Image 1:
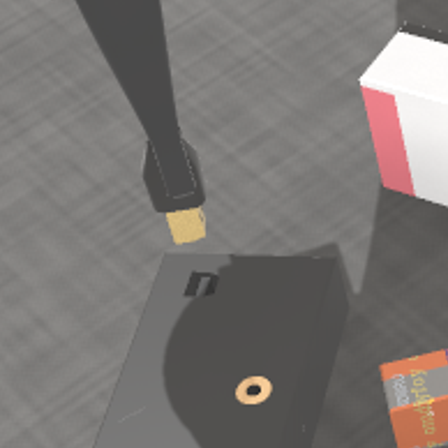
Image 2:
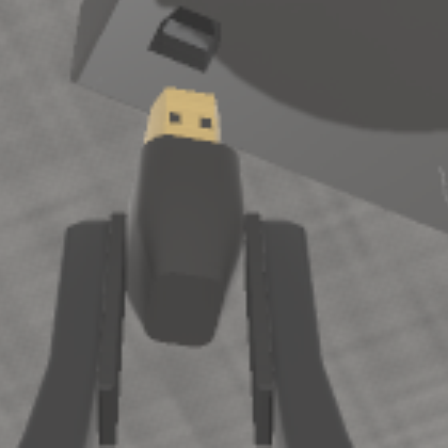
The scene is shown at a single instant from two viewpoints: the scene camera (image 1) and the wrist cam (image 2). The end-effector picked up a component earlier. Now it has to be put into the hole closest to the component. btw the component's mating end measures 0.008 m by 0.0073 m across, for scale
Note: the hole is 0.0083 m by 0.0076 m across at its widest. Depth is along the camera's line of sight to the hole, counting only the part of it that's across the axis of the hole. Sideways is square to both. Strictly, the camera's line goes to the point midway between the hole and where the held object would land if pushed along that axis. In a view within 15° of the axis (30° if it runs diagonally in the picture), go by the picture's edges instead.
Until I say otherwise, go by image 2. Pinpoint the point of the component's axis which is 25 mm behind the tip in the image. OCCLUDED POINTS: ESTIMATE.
[184, 276]
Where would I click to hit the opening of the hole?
[188, 38]
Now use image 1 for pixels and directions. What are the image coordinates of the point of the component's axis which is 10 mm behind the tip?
[181, 202]
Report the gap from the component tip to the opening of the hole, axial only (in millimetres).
18.4 mm
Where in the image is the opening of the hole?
[202, 284]
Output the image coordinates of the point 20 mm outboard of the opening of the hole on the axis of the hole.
[184, 229]
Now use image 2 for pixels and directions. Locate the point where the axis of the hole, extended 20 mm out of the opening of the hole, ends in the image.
[188, 135]
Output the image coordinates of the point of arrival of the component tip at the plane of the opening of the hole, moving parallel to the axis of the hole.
[184, 28]
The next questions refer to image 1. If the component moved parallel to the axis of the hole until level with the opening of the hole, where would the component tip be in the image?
[207, 281]
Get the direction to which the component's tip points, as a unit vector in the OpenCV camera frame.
[0.10, 0.74, 0.67]
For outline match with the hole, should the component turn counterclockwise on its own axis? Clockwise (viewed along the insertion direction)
No
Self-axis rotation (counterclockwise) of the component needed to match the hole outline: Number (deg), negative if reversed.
-14
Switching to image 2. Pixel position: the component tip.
[184, 116]
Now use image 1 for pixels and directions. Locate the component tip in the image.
[191, 230]
